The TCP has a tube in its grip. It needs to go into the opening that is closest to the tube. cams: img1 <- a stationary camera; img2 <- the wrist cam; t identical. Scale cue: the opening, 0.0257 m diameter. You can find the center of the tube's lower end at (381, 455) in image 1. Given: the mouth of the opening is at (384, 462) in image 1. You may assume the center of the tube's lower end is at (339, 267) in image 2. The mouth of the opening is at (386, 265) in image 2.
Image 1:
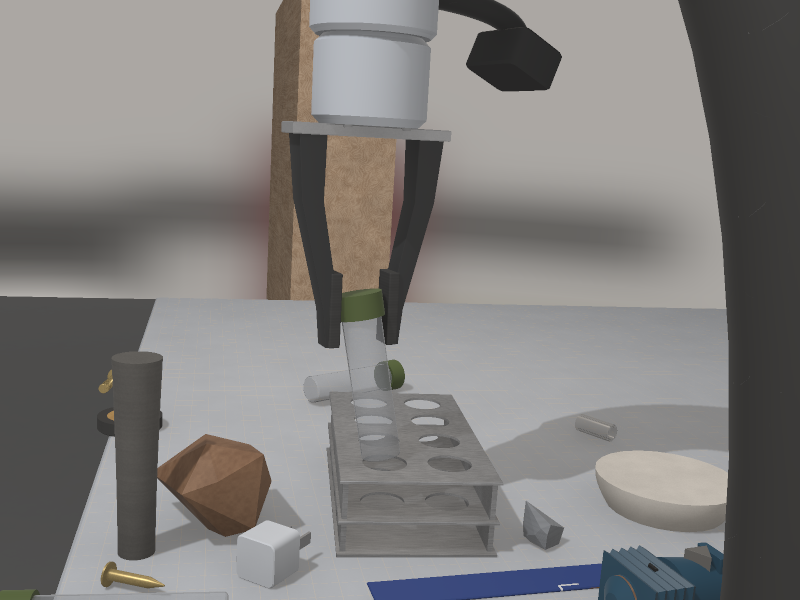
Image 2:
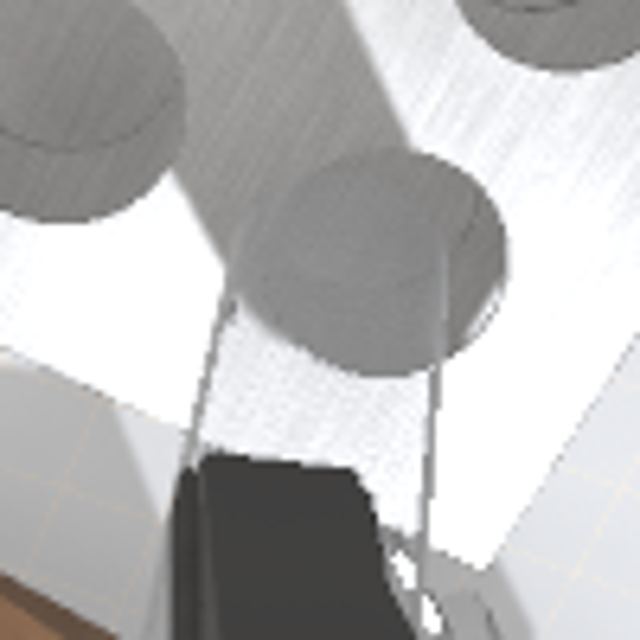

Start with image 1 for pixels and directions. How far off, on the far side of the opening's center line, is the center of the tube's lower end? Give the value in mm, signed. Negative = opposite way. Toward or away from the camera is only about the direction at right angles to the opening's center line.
5
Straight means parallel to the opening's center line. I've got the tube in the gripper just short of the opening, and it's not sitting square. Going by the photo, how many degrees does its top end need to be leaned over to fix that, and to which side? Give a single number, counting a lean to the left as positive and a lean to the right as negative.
-11°
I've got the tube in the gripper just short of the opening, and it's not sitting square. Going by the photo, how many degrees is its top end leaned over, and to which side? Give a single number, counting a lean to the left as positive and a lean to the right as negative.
11°
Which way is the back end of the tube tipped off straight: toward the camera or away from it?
The back end is tipped away from the camera.
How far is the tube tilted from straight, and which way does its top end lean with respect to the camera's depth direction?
2 degrees, top end away from the camera
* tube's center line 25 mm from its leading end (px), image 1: (375, 414)
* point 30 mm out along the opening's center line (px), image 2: (416, 385)
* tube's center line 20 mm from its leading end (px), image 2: (323, 369)
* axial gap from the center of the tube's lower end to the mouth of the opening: 2 mm
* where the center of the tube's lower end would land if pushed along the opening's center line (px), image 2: (337, 259)
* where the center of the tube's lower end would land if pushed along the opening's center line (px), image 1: (380, 459)
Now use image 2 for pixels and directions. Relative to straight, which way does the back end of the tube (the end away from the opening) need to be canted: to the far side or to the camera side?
Camera side
